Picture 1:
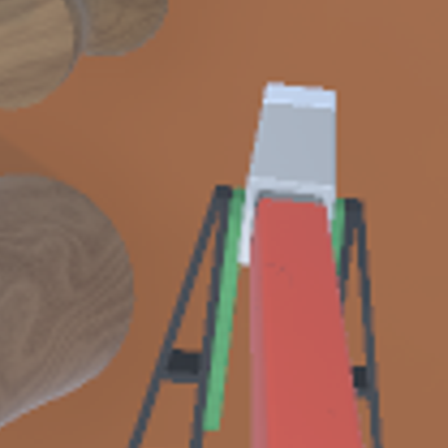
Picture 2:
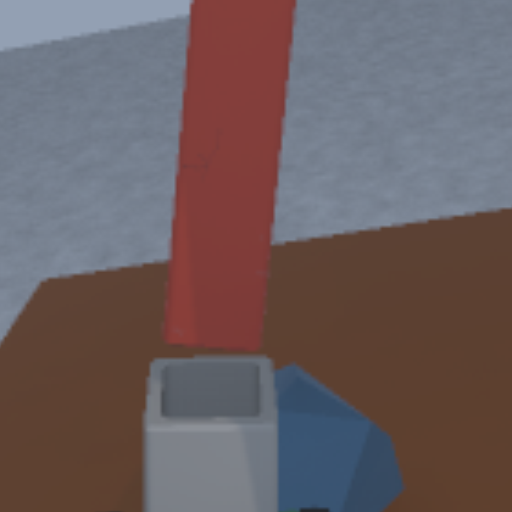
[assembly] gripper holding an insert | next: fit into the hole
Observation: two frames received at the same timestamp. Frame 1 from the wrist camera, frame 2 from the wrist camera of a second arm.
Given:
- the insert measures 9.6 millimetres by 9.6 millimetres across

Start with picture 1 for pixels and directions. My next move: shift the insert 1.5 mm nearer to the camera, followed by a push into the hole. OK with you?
No. That move goes the wrong way. Tilt the insert's tail end 4.9 degrees to the left and 6.2 degrees nearer to the camera, pivoting on its tip. Turn it 2.0 degrees anticlockwise, as seen from its tail end. Shift the insert 1.5 mm further from the camera. Then slide it straight in.
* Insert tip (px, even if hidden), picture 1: [287, 232]
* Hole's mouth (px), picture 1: [286, 226]
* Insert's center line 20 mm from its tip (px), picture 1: [294, 311]
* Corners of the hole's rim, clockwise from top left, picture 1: [256, 188], [325, 196], [316, 263], [248, 256]
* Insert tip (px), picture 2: [212, 322]
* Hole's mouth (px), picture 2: [211, 388]
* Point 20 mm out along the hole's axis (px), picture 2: [210, 191]
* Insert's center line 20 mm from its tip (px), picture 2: [230, 134]
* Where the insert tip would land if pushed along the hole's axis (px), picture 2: [213, 380]
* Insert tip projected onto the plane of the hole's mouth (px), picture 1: [289, 216]
